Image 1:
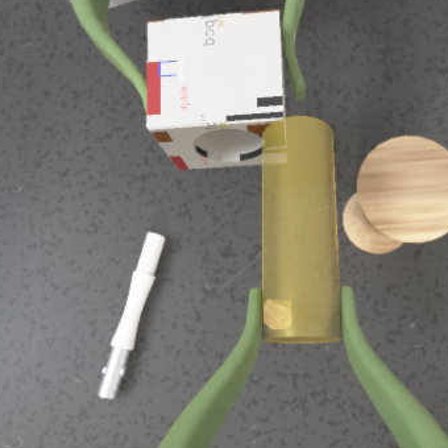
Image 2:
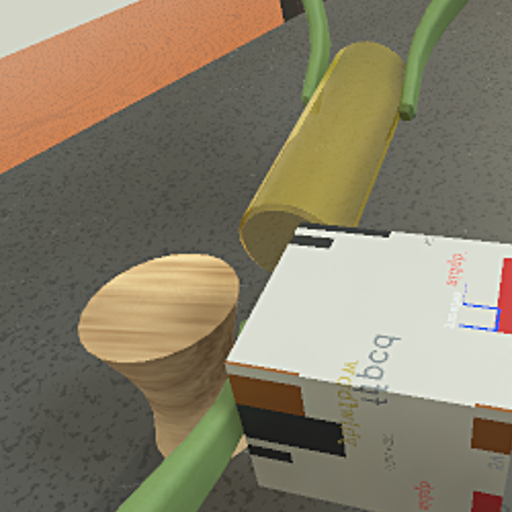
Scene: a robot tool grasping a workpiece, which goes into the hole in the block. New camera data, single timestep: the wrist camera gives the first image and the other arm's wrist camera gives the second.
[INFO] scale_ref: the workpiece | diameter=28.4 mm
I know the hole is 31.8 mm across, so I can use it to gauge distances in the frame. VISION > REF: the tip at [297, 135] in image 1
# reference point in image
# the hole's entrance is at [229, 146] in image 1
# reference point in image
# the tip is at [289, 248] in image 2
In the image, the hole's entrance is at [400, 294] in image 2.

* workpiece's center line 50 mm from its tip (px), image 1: [299, 253]
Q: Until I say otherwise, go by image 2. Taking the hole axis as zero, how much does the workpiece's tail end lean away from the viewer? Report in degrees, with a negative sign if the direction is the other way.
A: -7
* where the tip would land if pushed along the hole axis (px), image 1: [297, 131]
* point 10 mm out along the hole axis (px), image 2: [408, 269]
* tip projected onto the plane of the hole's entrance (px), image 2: [287, 252]
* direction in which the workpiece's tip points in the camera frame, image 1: [0.00, -0.97, 0.26]
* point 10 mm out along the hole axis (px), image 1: [230, 168]
